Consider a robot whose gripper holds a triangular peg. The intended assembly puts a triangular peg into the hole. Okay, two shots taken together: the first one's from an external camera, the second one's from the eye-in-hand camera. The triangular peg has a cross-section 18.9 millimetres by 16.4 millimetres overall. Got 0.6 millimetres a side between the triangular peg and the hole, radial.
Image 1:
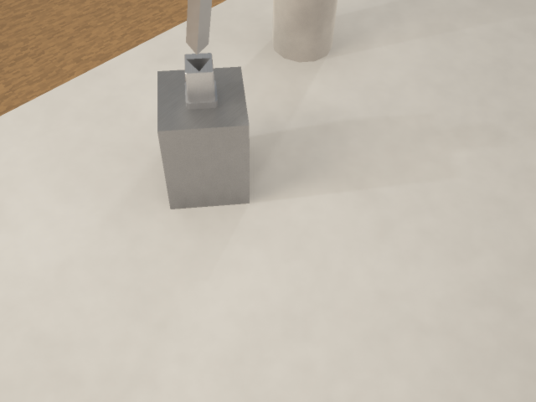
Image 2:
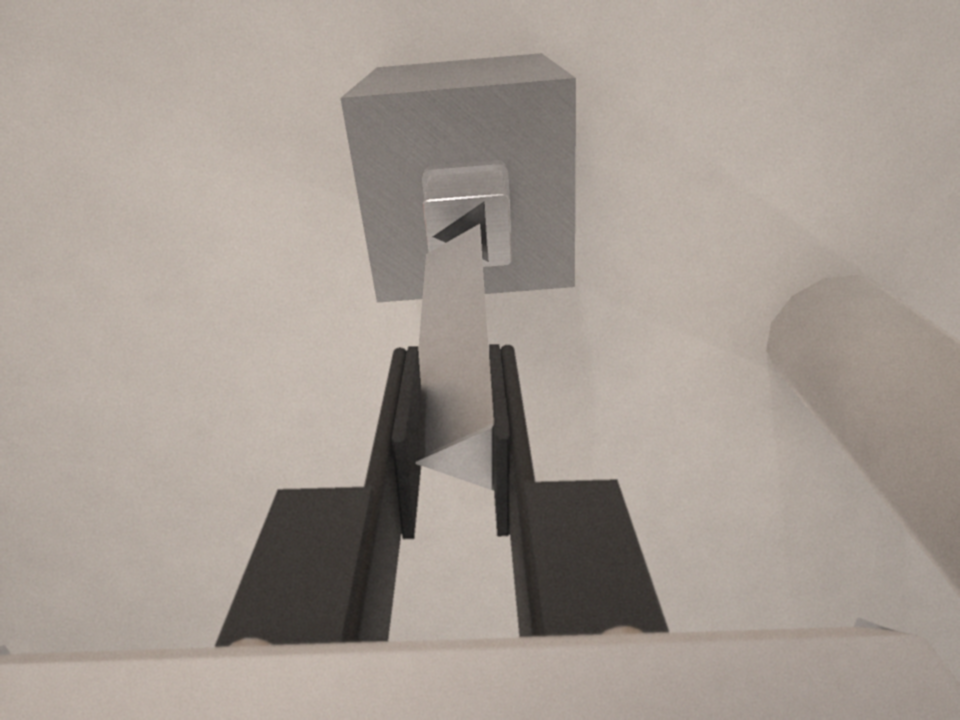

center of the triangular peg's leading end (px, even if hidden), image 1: (197, 47)
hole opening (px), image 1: (198, 62)
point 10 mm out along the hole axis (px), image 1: (197, 53)
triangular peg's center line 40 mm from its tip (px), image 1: (199, 4)
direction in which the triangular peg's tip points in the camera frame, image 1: [-0.14, 0.64, 0.75]
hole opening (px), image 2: (468, 233)
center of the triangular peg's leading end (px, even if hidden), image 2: (462, 252)
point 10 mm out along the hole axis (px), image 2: (468, 244)
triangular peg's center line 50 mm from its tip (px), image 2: (463, 352)
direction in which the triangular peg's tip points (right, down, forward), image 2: [-0.03, -0.61, 0.79]
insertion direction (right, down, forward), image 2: [-0.03, -0.51, 0.86]
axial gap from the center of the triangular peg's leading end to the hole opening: 17 mm
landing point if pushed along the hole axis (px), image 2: (462, 233)
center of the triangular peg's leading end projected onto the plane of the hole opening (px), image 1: (198, 64)
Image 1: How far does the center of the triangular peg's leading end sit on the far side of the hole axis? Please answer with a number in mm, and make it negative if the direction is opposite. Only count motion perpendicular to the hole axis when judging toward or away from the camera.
-2
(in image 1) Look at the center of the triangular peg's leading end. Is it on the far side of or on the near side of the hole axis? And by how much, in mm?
near side, 2 mm
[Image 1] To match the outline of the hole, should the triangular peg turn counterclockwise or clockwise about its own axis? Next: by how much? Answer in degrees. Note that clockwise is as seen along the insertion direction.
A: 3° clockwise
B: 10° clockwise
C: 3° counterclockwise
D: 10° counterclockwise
C
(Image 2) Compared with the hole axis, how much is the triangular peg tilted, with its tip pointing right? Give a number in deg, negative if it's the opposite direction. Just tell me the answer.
0
